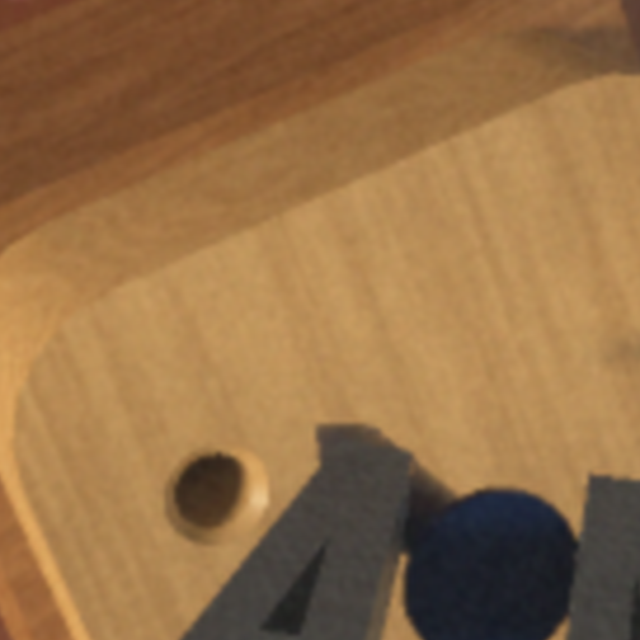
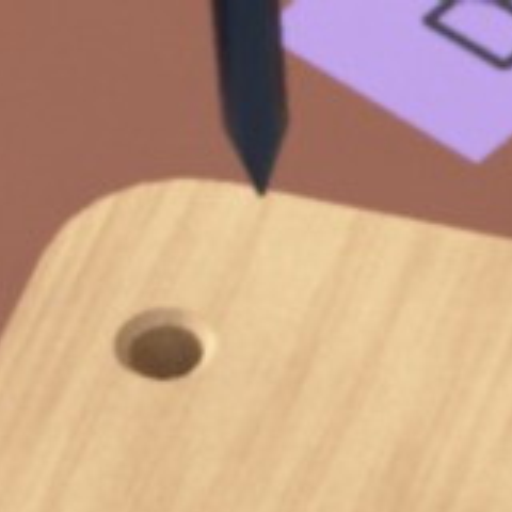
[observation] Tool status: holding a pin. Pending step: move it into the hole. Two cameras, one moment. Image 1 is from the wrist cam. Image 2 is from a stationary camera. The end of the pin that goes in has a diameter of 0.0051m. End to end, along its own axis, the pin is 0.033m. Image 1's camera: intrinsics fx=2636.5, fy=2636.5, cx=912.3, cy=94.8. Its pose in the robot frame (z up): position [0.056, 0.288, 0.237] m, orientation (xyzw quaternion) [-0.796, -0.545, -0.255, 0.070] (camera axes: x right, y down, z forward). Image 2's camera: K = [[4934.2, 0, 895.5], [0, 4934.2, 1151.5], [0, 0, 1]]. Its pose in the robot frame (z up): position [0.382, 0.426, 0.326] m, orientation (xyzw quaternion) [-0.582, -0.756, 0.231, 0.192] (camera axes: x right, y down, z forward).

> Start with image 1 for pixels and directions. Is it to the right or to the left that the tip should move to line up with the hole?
left
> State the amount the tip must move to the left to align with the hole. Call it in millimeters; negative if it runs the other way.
+4.7
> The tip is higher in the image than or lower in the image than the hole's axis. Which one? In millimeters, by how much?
higher, 7.8 mm
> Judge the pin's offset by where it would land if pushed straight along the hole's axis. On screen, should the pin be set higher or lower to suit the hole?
lower
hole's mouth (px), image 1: (216,494)
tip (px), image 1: (320,429)
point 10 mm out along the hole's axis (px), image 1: (252,536)
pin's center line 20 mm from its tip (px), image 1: (418,514)
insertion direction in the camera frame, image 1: [-0.48, -0.17, 0.86]
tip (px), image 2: (261,194)
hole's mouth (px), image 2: (164,343)
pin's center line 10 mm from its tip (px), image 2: (253,97)
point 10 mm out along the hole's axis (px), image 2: (151,250)
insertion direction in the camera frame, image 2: [-0.02, 0.57, 0.82]
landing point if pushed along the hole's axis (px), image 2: (274,307)
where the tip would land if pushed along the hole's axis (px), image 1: (273,385)
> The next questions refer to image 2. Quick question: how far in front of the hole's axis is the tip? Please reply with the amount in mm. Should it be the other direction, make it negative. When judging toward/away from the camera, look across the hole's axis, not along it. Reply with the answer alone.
-2.6
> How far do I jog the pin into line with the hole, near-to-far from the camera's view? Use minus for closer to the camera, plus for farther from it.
-2.6 mm
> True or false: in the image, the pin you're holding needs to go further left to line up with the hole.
True
